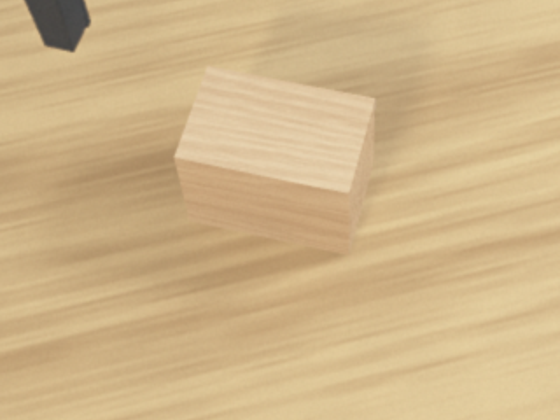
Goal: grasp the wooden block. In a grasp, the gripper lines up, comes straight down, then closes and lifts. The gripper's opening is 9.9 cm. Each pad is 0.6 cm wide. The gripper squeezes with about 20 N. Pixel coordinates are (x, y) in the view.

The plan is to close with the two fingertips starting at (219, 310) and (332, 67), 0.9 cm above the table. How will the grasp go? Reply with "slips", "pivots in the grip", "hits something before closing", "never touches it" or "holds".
holds
